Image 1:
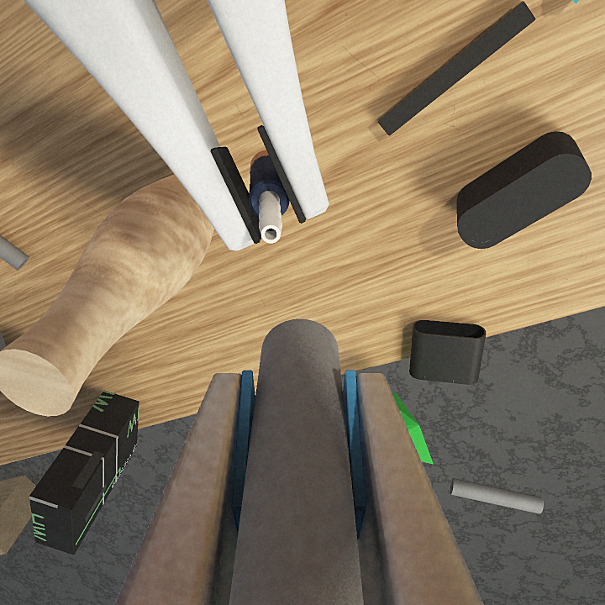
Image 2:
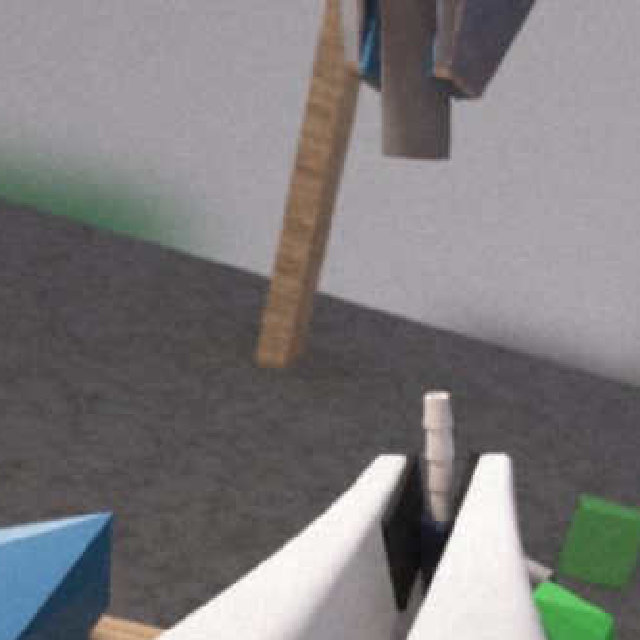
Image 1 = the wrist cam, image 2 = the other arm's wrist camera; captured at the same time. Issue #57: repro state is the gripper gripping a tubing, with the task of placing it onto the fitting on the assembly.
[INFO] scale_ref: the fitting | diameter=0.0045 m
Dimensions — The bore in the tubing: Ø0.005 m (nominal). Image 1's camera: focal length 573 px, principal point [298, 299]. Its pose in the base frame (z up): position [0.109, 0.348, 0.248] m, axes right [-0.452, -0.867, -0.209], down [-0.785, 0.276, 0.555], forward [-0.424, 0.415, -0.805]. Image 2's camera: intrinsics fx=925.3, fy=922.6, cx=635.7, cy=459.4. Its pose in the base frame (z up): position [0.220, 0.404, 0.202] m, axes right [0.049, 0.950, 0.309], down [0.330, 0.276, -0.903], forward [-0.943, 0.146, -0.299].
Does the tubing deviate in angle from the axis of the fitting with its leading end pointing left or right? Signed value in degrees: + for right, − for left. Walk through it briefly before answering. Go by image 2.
Leading end at [416, 157]
20 mm back along its center line: [415, 11]
If it were straight, that would be at [406, 11]
The difference has a component of 8.4 px right
At about 7.16 px/mm, that's 8.4 / 7.16 = 1.2 mm
Its tail end leans asin(1.2 / 20) = 3° that way, so its leading end points left
So: -3
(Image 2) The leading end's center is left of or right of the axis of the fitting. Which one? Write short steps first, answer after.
Leading end at [416, 157], fitting at [436, 395]
Gap along the axis ≈ 36.3 mm
Pushed straight on, it lands at [431, 389]
Its miss has a component of 4.9 px left
Scale that way ≈ 6.32 px/mm
Offset = 4.9 / 6.32 = 0.8 mm
So: Left
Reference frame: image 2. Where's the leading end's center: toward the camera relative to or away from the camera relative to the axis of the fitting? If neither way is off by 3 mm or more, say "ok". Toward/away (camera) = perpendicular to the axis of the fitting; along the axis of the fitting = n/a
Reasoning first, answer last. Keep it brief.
Image 2: leading end at [416, 157], fitting at [436, 395]
Image 1: leading end at [300, 351], fitting at [270, 234]
Let g be the gap along the axis, d the offset away from image 2's camera, and s the offset to the right in image 2
s ≈ -0.8 mm
In image 2 it looks 36.1 mm out along the axis: 0.97 g + 0.26 d = 36.1
In image 1 it looks 15.3 mm out along the axis: 0.34 g + 0.76 d + 0.54 s = 15.3
Solving: g = 36.0 mm, d = 4.6 mm
So: Away
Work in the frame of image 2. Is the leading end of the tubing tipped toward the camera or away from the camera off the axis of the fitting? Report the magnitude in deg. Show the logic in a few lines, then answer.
If it were straight, the tubing would be seen about 89° from end-on
It's seen about 87° from end-on
Its tail end leans 89 - 87 = 2° toward the camera, so its leading end points away from the camera
So: Away, 2°
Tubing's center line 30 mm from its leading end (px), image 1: [297, 543]
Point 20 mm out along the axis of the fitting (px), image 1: [272, 279]
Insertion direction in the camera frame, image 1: [-0.06, -0.45, 0.89]
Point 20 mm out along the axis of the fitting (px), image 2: [428, 269]
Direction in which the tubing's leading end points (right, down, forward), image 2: [-0.08, 0.93, 0.35]
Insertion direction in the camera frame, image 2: [-0.01, 0.94, 0.33]
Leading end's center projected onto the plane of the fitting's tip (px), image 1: [288, 248]
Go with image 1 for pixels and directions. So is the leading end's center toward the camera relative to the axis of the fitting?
No
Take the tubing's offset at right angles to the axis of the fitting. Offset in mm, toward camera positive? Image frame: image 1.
-3.1 mm
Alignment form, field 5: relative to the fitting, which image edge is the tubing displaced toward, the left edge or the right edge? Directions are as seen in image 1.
Right edge
